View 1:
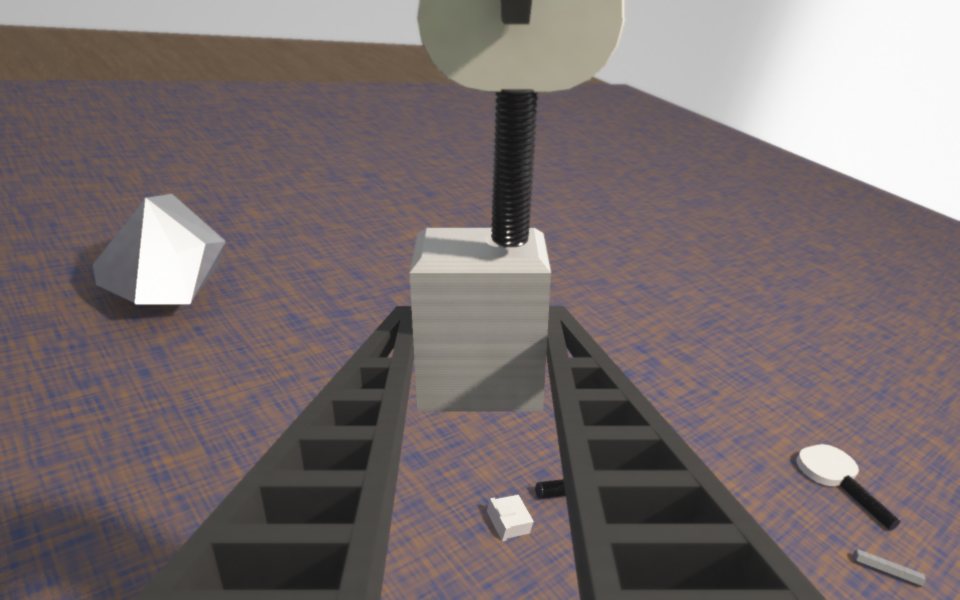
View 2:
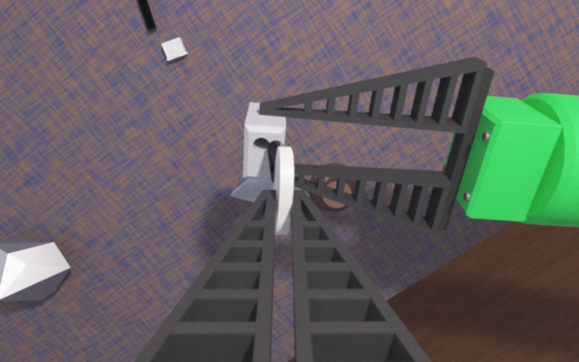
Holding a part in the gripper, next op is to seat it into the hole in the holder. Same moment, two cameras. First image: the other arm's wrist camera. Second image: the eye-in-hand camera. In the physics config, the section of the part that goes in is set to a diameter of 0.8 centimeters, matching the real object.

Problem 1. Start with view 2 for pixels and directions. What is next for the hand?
Tilt the part's rear end 5° to the left, pivoting on its tip. Move the part 6.8 mm to the left and 1.1 mm further from the camera. Then guide it straight in.
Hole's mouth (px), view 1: [504, 239]
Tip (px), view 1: [509, 238]
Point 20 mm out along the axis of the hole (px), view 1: [505, 149]
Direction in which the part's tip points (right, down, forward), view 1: [-0.02, 0.83, 0.55]
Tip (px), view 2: [275, 147]
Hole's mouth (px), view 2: [261, 145]
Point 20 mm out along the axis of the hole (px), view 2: [259, 163]
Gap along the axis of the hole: 3.2 mm
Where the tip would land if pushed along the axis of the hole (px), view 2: [275, 144]
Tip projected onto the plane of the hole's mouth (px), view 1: [509, 253]
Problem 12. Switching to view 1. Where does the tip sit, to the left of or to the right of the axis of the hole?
Right
